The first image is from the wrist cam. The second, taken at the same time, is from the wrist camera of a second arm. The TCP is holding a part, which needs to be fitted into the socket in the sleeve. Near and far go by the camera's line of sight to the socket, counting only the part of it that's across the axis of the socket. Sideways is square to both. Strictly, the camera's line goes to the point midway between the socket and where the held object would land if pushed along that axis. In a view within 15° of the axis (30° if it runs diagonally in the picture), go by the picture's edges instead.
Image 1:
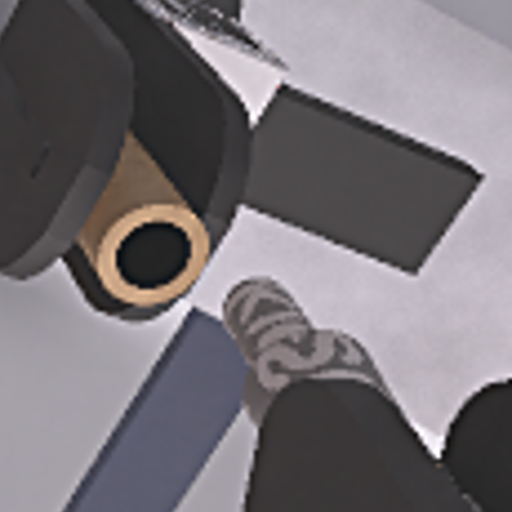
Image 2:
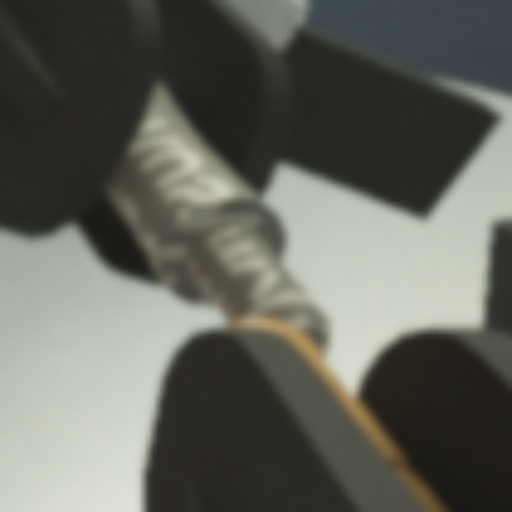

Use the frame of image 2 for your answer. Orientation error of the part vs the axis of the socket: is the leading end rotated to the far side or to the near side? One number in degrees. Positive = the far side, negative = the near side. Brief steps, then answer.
Leading end at x=302, y=351
30 mm back along its center line: x=147, y=160
If it were straight, that would be at x=159, y=166
The difference has a component of 11.6 px to the near side
At about 10.43 px/mm, that's 11.6 / 10.43 = 1.1 mm
Its back end leans asin(1.1 / 30) = 2° that way, so its leading end points to the far side
Answer: 2
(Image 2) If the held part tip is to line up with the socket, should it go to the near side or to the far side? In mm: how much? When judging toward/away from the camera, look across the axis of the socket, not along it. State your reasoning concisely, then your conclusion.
Image 2: leading end at x=302, y=351, socket at x=244, y=380
Image 1: leading end at x=250, y=299, socket at x=153, y=255
Let g be the gap along the axis, d the offset away from image 2's camera, and s the offset to the right in image 2
s ≈ 4.0 mm
In image 2 it looks -0.2 mm out along the axis: 0.62 g - 0.79 d + 0.02 s = -0.2
In image 1 it looks 4.3 mm across the axis (right is positive): 0.99 d - 0.16 s = 4.3
Solving: g = 5.9 mm, d = 5.0 mm
Answer: 5.0 mm to the near side
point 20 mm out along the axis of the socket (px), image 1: x=234, y=374
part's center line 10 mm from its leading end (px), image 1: x=290, y=360
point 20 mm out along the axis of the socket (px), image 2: x=146, y=238
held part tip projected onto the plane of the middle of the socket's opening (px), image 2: x=338, y=398
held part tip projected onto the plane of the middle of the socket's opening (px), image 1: x=225, y=266
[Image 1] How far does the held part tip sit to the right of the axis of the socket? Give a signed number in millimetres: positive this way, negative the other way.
4.2
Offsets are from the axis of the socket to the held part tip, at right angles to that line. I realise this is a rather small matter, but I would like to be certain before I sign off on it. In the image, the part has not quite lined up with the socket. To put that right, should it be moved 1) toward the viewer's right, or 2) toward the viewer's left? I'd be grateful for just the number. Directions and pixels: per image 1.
2
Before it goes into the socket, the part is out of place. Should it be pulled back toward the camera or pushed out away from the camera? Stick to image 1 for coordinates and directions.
Pulled back
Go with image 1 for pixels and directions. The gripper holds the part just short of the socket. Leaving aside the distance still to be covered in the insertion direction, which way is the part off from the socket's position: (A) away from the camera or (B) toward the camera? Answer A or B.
A
